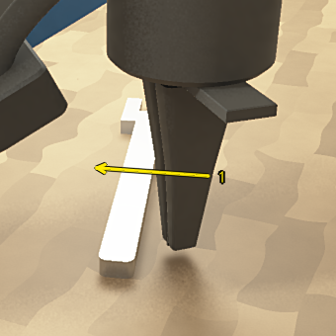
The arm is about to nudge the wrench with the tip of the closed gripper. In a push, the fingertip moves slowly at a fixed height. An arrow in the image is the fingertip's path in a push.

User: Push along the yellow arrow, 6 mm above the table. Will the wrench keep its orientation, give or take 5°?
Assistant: No.
